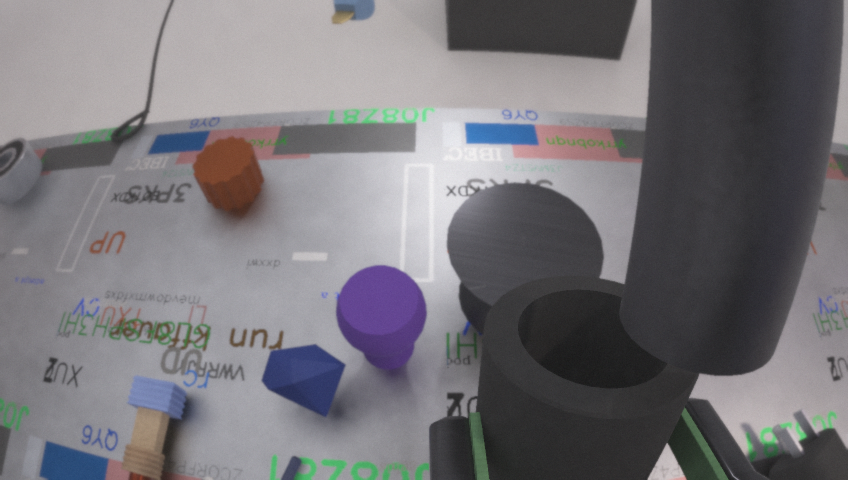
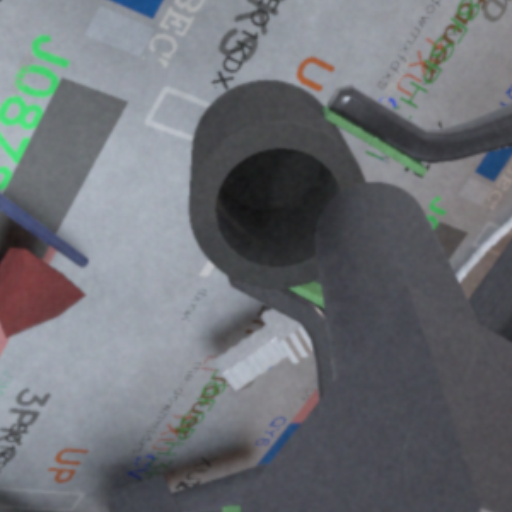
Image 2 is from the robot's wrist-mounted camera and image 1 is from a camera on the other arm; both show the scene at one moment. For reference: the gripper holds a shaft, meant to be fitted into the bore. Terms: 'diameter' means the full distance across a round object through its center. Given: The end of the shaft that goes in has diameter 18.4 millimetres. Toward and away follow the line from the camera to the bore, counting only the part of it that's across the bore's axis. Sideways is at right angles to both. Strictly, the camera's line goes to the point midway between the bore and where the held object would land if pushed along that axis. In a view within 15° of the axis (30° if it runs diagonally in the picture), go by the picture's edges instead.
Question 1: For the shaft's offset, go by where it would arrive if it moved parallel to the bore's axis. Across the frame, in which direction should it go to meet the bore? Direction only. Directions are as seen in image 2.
left

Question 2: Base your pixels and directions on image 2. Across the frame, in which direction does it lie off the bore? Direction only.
right

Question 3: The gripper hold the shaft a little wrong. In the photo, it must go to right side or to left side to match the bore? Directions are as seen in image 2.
Left side

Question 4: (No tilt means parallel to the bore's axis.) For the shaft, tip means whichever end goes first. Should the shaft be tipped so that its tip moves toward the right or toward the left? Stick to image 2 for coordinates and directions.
Its tip should move toward the left.

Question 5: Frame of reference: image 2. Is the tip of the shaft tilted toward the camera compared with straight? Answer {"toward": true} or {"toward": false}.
{"toward": false}

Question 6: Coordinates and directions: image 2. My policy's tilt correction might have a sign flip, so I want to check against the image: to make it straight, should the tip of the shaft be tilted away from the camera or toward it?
The tip should be tilted toward the camera.

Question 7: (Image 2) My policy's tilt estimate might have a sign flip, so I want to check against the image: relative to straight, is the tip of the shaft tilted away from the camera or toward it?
The tip is tilted away from the camera.

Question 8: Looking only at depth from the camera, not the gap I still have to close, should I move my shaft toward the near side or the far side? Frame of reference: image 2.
Toward the near side.

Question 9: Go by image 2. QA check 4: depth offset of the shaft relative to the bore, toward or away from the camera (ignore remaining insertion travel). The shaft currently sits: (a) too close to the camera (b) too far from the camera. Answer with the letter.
b
